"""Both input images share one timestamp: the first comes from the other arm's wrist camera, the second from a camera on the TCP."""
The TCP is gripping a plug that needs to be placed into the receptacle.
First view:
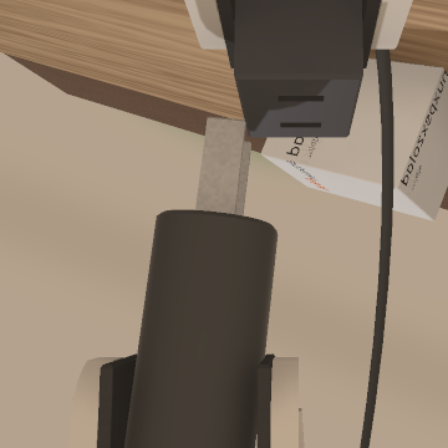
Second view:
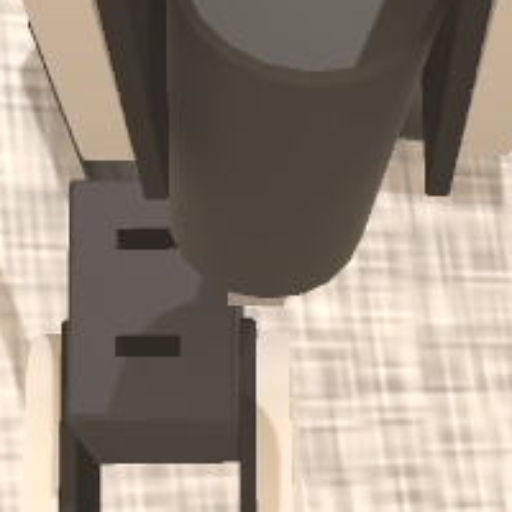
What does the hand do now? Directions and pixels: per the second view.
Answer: Swing the plug's back end 5.9 degrees to the left, pivoting on its tip. Shift the plug 12.8 mm to the left and 2.0 mm toward the viewer. Then guide it straight in.
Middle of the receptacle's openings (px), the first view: (300, 112)
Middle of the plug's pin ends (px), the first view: (231, 130)
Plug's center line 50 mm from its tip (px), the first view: (194, 426)
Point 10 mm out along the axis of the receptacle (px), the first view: (300, 170)
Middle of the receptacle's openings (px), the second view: (147, 292)
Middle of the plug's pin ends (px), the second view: (255, 247)
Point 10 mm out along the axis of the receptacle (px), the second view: (137, 261)
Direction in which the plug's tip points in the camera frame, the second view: [-0.09, 0.20, 0.98]
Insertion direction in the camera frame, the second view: [0.01, 0.17, 0.99]
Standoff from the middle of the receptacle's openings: 1.6 mm
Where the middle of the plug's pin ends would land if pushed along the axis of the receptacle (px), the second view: (255, 252)
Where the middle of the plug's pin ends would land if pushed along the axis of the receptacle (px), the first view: (231, 121)

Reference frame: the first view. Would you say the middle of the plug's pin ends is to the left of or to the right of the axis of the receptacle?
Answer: Left

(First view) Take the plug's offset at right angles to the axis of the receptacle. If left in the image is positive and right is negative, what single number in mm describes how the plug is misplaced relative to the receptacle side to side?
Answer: +11.9 mm
